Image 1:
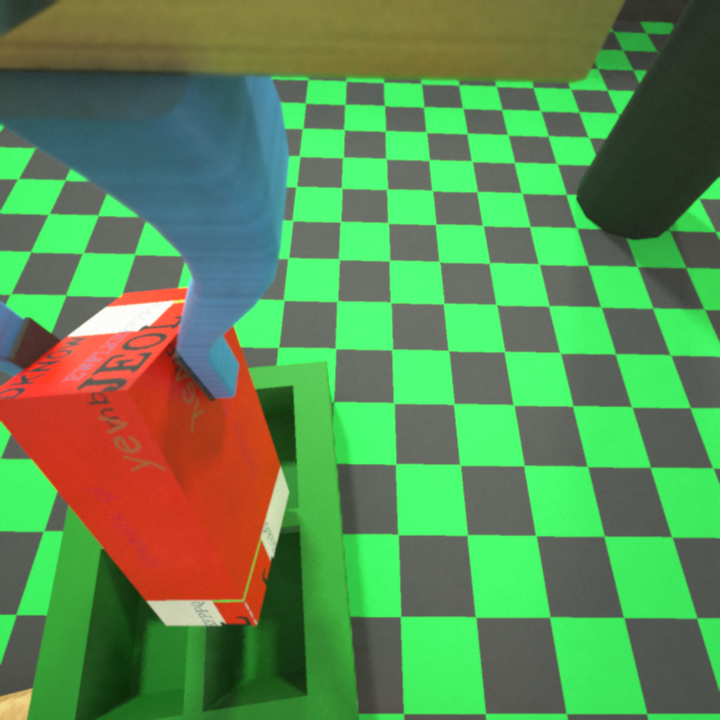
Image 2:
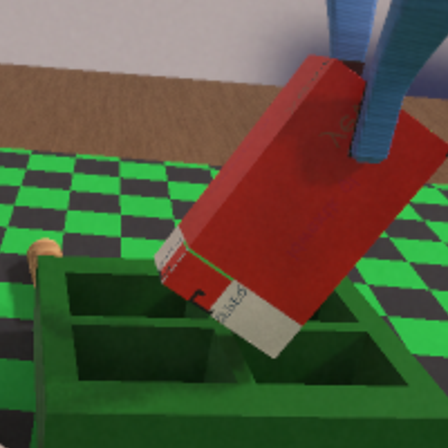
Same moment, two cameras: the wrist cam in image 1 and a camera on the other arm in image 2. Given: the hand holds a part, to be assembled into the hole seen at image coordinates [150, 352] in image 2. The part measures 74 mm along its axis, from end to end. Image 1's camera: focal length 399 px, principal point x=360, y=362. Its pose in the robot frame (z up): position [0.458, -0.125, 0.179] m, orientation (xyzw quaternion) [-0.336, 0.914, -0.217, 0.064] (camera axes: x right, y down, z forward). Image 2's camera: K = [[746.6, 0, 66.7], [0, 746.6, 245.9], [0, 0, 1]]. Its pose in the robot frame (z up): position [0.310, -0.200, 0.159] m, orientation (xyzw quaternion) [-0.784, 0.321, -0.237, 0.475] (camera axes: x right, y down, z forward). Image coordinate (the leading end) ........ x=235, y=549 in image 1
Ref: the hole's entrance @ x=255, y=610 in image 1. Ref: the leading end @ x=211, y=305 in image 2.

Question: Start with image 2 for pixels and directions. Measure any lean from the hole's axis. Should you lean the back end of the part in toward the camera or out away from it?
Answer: toward
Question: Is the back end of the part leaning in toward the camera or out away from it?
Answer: away
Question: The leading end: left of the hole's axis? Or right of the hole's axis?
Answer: Right
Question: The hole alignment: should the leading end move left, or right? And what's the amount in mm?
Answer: Left, 16 mm
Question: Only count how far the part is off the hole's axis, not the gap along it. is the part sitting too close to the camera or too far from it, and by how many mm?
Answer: too far from the camera, 7 mm
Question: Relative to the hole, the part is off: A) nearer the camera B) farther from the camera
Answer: B
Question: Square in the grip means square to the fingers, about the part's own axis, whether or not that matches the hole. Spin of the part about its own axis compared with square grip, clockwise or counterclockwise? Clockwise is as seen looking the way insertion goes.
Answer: Clockwise
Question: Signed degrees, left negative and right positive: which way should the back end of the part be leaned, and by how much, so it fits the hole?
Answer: -28°
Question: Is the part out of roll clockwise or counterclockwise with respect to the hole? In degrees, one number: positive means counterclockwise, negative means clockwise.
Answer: -8
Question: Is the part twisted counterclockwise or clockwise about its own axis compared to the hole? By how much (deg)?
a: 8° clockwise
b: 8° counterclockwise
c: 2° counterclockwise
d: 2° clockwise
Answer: a
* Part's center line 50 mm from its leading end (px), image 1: x=172, y=422
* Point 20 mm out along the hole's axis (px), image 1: x=239, y=618
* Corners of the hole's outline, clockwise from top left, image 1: x=210, y=535, x=299, y=524, x=307, y=695, x=202, y=711
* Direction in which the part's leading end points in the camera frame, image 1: [0.12, 0.83, 0.54]
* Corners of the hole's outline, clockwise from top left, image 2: x=71, y=324, x=213, y=327, x=238, y=383, x=78, y=380
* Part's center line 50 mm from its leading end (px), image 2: x=321, y=170
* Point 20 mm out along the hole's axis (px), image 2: x=158, y=295
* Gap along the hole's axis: 15 mm
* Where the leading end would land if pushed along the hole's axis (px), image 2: x=204, y=349
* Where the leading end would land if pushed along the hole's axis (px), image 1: x=247, y=550
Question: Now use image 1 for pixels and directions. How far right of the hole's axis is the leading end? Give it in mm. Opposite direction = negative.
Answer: -4
